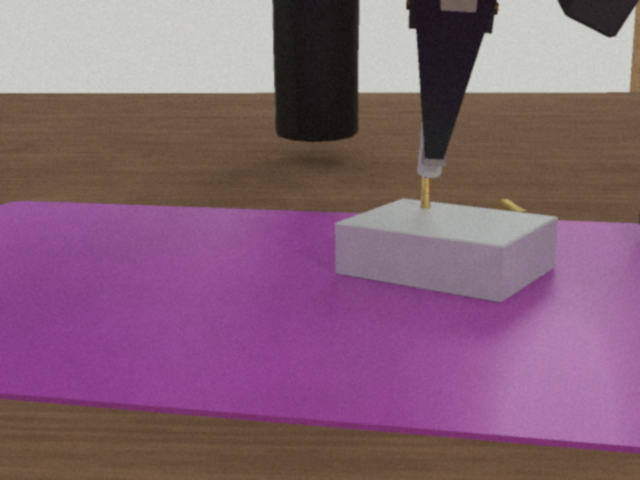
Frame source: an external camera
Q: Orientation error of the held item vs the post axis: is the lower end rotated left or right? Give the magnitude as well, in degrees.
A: 4° left

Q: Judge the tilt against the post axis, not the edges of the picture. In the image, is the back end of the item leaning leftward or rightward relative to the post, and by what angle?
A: Rightward, 4°

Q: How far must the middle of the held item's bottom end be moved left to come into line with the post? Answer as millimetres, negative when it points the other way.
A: 1.3

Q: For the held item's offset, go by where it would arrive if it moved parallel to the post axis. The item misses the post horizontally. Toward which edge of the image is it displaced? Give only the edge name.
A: right

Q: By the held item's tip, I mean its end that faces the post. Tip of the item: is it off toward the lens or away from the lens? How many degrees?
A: Away from the lens, 14°

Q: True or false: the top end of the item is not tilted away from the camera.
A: True

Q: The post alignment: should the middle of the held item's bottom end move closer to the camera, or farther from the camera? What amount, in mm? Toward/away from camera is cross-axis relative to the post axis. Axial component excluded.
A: Can't tell exactly from this view: somewhere between 5.0 mm closer and 6.0 mm farther. A closer look or another angle would help.

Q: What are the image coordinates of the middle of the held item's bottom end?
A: (429, 173)

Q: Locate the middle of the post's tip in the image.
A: (426, 177)

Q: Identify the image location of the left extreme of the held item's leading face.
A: (417, 172)

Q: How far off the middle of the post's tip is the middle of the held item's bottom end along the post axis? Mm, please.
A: 1.8 mm

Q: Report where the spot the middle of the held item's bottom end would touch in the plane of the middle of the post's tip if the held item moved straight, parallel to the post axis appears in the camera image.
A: (429, 177)
